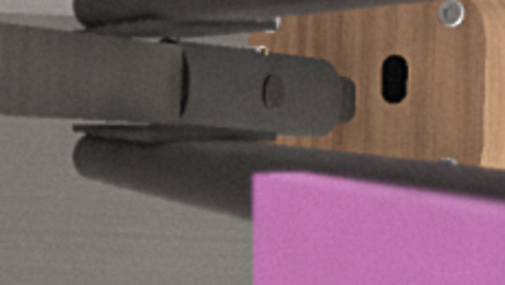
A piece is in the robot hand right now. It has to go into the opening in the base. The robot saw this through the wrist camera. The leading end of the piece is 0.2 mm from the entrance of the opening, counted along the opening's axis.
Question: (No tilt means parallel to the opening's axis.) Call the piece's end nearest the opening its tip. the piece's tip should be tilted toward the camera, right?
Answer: yes

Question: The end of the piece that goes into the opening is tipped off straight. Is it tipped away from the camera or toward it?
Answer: away

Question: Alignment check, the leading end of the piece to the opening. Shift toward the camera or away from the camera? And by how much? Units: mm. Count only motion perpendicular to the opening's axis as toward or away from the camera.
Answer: toward, 9 mm

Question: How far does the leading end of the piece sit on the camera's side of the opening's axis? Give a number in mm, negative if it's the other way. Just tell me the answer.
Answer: -9

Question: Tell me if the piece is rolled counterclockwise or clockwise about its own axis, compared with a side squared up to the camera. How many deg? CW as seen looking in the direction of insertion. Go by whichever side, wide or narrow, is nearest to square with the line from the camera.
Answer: counterclockwise, 4 degrees

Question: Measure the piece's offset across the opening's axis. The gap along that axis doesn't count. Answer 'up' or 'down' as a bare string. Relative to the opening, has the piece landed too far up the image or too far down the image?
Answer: down

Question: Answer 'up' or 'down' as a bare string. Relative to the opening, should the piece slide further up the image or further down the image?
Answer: up
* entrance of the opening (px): x=394, y=79
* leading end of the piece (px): x=344, y=100
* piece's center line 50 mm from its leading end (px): x=175, y=85
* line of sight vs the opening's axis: 29 degrees
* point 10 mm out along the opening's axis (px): x=363, y=76
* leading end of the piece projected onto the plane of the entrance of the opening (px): x=344, y=100
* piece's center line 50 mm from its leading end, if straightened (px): x=165, y=85
